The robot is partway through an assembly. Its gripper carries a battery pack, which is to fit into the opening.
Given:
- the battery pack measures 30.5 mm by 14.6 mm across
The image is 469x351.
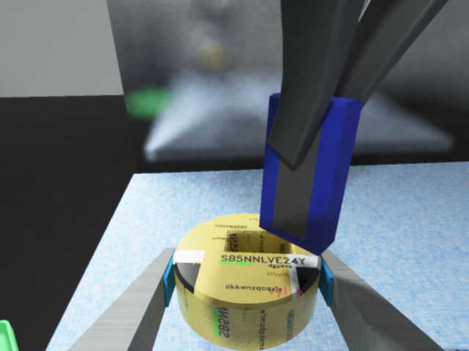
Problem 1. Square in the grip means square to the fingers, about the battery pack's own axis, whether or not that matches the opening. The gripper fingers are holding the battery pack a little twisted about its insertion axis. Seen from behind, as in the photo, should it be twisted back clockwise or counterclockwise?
Clockwise
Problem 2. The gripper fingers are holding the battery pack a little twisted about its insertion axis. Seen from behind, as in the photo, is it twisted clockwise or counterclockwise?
Counterclockwise
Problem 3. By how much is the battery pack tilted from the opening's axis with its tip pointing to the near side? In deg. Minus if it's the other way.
0.9
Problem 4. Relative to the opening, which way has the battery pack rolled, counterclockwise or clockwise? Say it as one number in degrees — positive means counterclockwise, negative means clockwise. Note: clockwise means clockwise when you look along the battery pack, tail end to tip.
-37.4
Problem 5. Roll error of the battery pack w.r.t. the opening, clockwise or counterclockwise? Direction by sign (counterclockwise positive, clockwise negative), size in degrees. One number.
-37.4
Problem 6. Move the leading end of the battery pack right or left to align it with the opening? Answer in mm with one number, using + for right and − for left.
-17
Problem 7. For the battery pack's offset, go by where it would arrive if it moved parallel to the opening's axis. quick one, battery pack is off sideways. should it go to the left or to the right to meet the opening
to the left
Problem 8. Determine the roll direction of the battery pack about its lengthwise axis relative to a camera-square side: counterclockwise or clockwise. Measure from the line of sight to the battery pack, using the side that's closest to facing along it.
clockwise
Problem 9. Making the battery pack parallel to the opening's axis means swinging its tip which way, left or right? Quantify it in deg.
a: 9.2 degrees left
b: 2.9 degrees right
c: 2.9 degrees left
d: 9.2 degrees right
b
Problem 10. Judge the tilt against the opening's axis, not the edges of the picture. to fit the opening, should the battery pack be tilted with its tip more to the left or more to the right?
right
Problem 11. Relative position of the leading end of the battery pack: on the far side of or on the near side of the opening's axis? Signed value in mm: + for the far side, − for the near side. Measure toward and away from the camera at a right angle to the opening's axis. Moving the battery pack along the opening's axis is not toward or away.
-10
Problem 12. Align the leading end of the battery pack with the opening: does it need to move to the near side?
no
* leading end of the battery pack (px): [295, 235]
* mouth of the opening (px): [259, 241]
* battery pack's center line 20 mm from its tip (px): [300, 196]
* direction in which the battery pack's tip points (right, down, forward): [-0.04, 0.92, 0.38]
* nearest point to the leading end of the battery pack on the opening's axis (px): [259, 220]
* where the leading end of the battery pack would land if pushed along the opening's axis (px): [293, 257]
